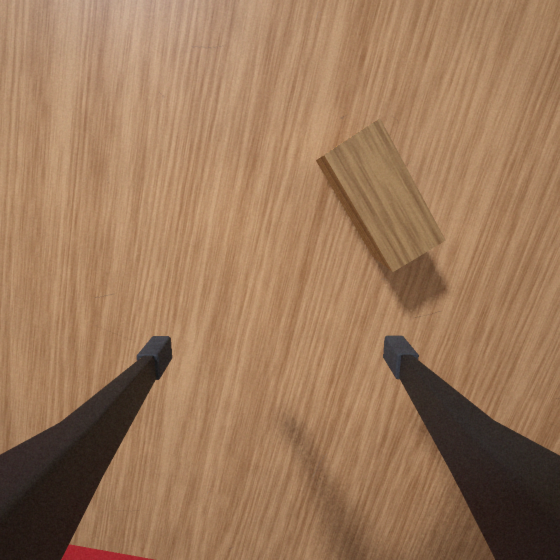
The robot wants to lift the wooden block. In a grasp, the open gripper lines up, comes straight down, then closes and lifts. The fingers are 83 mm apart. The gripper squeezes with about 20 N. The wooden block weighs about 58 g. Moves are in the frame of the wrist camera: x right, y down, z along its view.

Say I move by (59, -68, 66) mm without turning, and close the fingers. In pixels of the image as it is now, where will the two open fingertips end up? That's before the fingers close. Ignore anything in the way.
(308, 206) and (454, 206)

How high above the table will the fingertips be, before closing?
22 mm

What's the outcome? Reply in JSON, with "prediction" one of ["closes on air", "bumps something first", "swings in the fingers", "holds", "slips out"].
{"prediction": "holds"}

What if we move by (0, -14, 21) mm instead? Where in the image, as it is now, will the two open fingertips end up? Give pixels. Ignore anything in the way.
(185, 307) and (370, 307)

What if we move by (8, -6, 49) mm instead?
(213, 319) and (372, 318)
